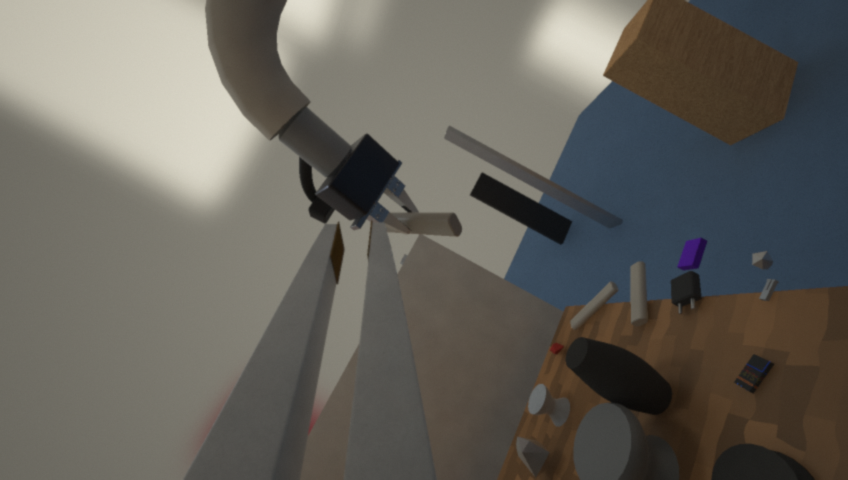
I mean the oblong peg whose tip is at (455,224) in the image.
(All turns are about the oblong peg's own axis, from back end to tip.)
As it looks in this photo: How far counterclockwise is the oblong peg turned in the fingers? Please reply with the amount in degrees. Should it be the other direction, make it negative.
-12
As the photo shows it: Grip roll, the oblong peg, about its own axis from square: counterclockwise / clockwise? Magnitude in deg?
12 degrees clockwise
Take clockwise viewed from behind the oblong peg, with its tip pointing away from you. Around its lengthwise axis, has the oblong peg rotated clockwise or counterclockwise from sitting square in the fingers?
Counterclockwise
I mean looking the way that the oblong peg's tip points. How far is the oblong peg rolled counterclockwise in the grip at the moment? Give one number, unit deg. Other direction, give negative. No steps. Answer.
12
